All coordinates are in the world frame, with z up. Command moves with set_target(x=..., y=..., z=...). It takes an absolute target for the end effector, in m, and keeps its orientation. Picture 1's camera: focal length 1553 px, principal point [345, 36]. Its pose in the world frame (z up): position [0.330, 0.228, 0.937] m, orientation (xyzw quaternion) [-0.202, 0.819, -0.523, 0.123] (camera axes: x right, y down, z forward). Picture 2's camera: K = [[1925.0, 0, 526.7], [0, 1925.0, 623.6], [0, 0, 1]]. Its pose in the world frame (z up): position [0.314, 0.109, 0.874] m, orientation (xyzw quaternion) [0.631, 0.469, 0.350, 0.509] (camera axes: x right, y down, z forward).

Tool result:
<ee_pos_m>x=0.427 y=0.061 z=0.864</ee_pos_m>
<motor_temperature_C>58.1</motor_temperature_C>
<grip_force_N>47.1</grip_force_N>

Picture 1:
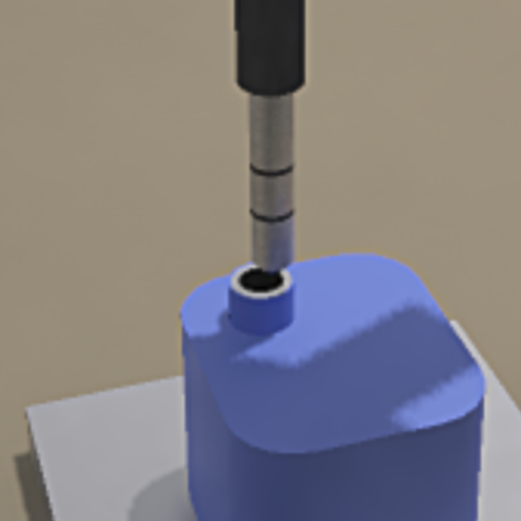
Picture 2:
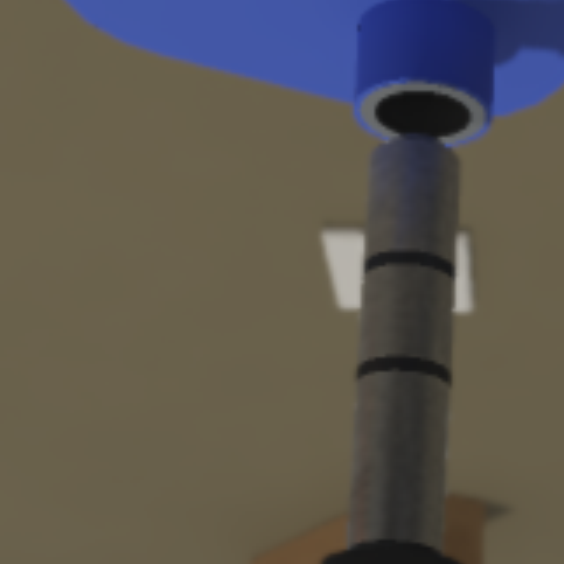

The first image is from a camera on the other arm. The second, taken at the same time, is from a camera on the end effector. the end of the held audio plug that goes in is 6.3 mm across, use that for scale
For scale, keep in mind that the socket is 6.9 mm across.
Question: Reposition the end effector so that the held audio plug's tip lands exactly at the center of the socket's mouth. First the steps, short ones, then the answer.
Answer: Now at x=0.427 y=0.061 z=0.864
Move by x=0.002 y=-0.001 z=-0.004
x: 0.427 + 0.002 = 0.429
y: 0.061 - 0.001 = 0.060
z: 0.864 - 0.004 = 0.860
So: set_target(x=0.429, y=0.060, z=0.860)
